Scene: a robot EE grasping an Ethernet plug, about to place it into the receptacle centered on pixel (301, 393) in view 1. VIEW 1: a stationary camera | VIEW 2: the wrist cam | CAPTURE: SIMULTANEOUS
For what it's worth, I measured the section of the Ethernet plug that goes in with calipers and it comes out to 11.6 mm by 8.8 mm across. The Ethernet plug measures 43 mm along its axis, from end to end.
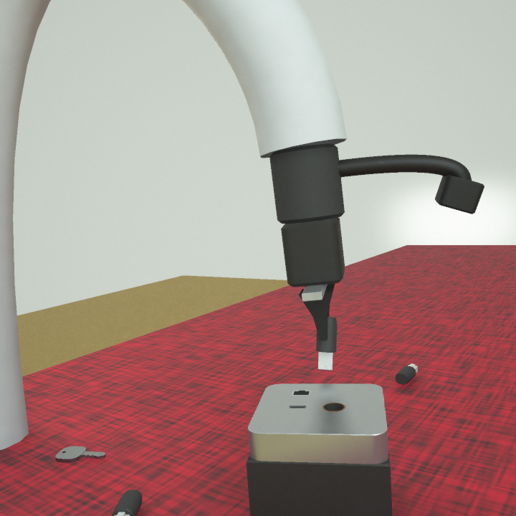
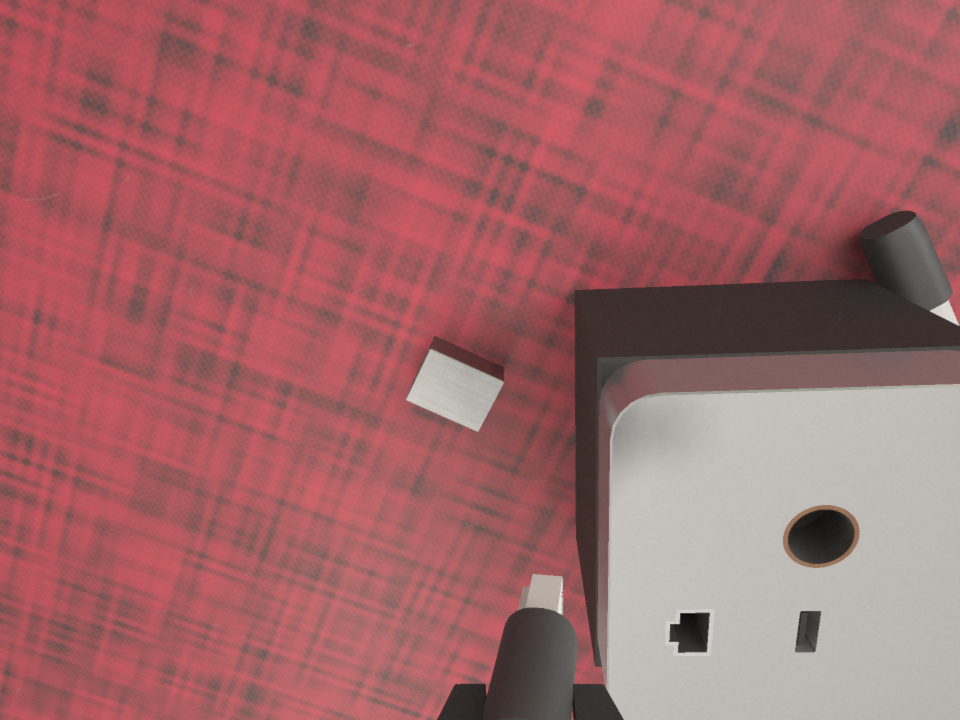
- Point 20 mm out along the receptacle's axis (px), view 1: (299, 368)
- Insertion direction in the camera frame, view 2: [0.05, -0.34, 0.94]
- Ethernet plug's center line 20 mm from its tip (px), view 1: (326, 345)
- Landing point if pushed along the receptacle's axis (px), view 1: (325, 377)
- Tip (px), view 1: (325, 369)
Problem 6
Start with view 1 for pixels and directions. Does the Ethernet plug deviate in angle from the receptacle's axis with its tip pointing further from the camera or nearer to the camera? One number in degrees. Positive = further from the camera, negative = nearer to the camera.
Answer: -8
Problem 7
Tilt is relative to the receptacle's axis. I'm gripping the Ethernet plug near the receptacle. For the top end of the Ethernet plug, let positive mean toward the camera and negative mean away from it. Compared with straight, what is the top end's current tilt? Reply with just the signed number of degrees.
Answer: -8
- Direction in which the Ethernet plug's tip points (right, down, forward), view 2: [0.20, -0.26, 0.94]
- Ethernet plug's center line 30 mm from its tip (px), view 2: (531, 697)
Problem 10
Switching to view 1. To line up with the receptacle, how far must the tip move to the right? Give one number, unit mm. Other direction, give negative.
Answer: -20.5
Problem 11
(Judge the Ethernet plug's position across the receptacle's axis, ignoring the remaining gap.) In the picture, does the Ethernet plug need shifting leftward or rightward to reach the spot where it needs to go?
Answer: It needs shifting leftward.
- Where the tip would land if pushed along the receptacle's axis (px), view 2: (546, 575)
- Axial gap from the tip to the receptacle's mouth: 7.3 mm
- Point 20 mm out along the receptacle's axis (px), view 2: (717, 702)
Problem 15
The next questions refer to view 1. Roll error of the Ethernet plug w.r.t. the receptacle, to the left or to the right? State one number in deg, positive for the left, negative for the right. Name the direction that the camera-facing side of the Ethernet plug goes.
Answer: 0
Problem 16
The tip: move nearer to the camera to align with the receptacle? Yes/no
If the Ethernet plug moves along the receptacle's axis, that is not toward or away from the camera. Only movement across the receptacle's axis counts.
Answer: Yes
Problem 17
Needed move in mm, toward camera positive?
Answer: 32.7 mm
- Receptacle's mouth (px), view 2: (693, 632)
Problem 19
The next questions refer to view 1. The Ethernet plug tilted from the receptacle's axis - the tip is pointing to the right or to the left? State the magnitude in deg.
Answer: Left, 6 degrees
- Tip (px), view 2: (548, 597)
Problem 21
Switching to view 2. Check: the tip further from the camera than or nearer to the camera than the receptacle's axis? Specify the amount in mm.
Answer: Nearer, 23.2 mm
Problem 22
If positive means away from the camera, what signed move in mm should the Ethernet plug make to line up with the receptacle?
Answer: +23.2 mm
